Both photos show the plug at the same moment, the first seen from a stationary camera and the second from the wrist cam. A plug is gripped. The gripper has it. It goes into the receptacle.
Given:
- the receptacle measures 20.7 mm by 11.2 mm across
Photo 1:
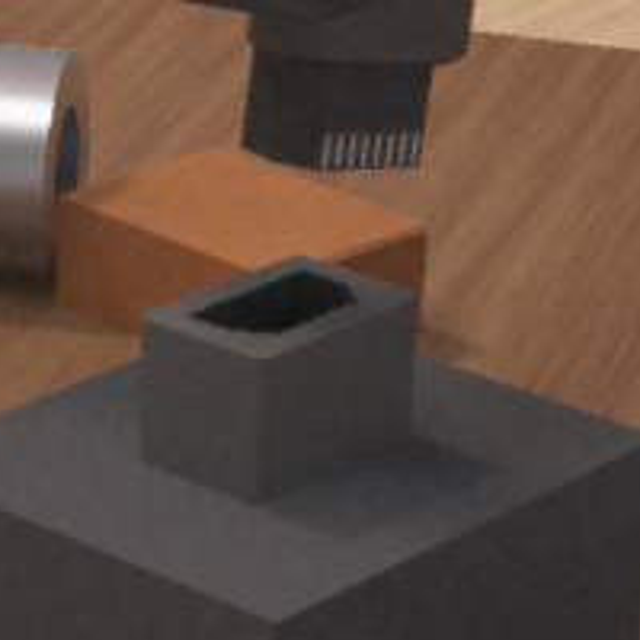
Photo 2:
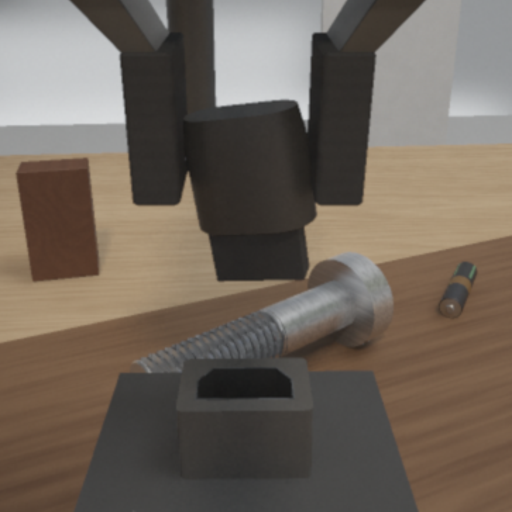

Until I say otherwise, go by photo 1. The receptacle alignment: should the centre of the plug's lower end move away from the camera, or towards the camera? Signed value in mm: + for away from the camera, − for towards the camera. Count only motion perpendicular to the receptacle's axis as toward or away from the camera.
11.2
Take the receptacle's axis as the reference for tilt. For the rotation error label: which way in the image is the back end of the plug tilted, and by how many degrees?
Right, 5°
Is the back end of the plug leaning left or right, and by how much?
Right, 5°
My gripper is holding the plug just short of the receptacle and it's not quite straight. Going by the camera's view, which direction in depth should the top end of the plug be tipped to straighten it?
Toward the camera
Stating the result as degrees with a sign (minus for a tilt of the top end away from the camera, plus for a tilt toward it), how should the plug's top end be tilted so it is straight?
+6°
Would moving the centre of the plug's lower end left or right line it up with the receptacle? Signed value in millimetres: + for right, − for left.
-5.9
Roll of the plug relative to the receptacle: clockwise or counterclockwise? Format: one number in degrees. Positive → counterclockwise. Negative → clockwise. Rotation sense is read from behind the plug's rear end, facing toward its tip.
-15
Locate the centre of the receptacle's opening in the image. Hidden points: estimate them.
[281, 305]
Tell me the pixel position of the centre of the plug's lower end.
[340, 157]
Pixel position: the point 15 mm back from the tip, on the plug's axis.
[359, 22]
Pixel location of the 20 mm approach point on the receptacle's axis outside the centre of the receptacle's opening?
[288, 140]
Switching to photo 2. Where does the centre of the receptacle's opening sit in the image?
[244, 382]
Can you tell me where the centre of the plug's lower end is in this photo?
[265, 270]
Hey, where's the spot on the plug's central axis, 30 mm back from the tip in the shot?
[245, 142]
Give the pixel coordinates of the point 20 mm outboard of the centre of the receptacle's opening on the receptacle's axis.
[243, 303]
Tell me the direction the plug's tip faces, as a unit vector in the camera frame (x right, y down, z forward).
[0.15, 0.92, 0.36]
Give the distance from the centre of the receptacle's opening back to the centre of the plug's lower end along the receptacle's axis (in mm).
22.0 mm
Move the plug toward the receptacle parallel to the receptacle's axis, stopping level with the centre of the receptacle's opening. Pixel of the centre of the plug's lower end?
[265, 353]
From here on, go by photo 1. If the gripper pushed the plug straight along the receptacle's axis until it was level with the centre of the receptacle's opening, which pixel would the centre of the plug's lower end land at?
[330, 343]
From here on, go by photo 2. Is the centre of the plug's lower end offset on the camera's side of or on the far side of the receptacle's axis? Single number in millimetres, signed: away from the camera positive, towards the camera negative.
11.7
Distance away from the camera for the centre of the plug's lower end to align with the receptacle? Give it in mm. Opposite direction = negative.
-11.7
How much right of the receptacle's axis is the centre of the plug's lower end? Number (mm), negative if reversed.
4.8
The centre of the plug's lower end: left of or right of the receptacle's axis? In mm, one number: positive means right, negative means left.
4.8
